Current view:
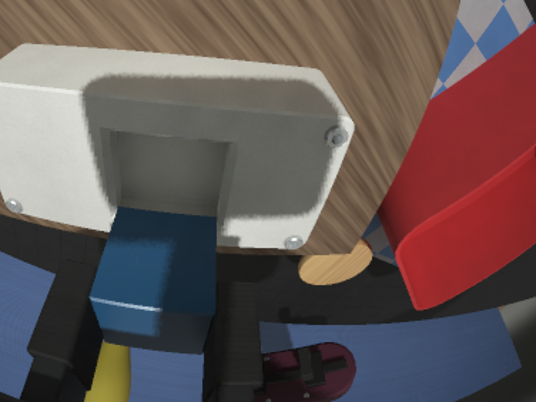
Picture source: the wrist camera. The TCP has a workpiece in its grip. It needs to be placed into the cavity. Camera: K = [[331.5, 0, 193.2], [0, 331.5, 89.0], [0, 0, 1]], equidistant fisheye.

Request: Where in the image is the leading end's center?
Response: (166, 241)
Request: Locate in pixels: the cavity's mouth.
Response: (166, 186)
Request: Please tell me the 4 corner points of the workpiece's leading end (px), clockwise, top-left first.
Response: (120, 206), (214, 216), (204, 269), (126, 260)
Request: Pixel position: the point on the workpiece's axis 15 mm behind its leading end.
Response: (159, 285)
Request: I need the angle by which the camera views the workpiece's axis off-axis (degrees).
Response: 51
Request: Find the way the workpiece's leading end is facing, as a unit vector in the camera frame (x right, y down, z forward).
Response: [0.05, -0.41, 0.91]
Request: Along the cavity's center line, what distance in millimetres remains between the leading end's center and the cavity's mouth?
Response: 12.4 mm
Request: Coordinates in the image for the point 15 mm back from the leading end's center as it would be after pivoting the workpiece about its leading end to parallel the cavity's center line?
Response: (158, 286)
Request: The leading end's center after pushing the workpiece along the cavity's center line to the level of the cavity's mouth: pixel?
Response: (171, 210)
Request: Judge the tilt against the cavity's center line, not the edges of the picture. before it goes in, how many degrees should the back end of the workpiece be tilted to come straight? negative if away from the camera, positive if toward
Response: -3°
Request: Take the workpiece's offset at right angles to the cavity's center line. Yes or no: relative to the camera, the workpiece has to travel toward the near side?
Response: Yes
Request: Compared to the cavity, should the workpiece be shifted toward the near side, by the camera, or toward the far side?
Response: Toward the near side, 9.9 mm.
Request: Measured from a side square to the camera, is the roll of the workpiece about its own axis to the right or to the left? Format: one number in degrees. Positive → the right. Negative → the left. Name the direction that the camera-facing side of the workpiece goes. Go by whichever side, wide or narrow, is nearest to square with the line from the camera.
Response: -4
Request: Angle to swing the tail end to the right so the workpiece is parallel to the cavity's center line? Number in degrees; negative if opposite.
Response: 0
